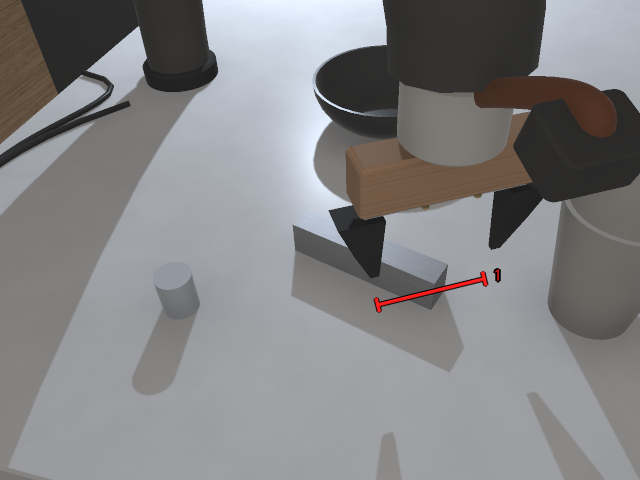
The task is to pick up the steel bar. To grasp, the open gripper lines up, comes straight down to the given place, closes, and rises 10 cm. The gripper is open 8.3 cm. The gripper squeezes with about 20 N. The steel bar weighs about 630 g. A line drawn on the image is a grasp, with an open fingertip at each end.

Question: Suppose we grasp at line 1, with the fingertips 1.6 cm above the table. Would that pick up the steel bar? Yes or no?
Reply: No

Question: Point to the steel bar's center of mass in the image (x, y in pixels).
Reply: (366, 256)
